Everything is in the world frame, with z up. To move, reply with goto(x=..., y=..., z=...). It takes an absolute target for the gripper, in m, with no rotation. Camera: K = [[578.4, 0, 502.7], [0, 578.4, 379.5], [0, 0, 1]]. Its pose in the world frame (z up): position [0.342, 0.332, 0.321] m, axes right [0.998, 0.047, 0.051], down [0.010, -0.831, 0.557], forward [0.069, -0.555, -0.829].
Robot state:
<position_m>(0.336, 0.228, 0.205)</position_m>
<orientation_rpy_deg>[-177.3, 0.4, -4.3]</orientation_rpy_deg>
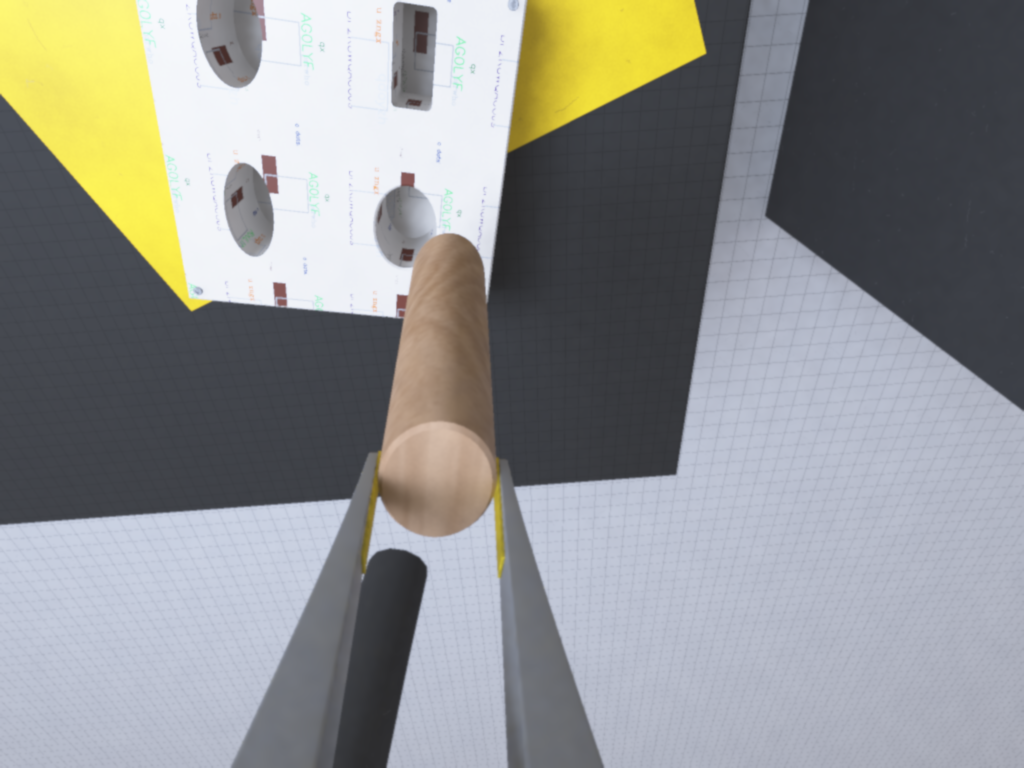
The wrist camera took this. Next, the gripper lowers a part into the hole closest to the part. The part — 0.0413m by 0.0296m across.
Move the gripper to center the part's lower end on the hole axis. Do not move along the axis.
goto(x=0.313, y=0.226, z=0.205)
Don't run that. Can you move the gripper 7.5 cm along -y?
goto(x=0.336, y=0.153, z=0.205)
